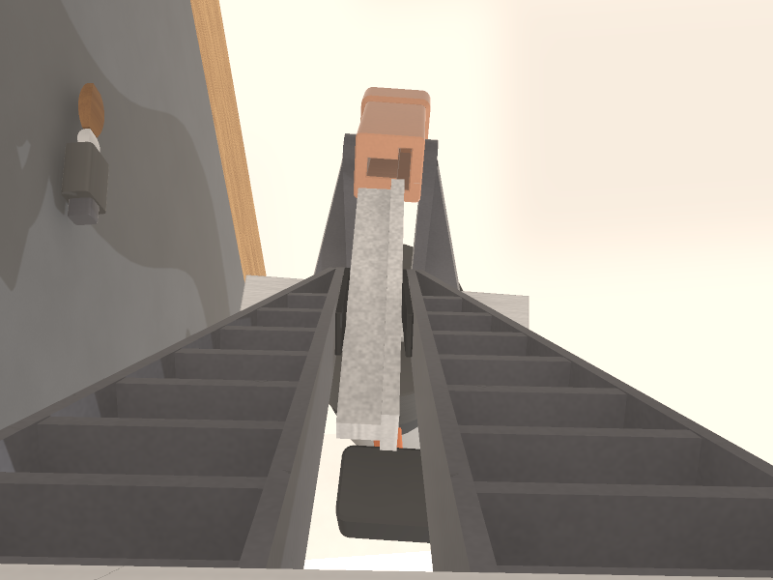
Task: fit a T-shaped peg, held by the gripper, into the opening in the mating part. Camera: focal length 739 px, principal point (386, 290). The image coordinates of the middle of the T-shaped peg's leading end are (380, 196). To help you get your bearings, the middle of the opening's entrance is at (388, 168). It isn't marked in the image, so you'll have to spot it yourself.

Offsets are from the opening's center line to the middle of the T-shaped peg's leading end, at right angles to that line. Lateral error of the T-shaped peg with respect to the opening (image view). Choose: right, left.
Left
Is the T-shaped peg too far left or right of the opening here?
left
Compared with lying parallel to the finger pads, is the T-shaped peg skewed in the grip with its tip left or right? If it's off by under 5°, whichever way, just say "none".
none
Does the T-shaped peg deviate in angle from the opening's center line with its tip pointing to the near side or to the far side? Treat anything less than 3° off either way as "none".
near side
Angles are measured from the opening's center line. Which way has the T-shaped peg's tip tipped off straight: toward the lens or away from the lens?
Toward the lens, by 17°.
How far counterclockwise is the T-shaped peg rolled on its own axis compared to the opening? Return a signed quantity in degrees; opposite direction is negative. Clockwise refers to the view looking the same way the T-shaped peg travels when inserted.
1
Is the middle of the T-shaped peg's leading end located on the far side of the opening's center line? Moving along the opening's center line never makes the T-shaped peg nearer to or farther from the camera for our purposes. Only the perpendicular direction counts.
yes
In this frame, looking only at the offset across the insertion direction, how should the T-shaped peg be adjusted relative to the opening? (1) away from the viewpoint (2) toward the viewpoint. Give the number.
2
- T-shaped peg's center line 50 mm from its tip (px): (371, 347)
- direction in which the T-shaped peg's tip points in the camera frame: [0.03, -0.70, 0.71]
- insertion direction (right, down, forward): [0.05, -0.46, 0.89]
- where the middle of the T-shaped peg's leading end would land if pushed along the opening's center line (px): (383, 177)
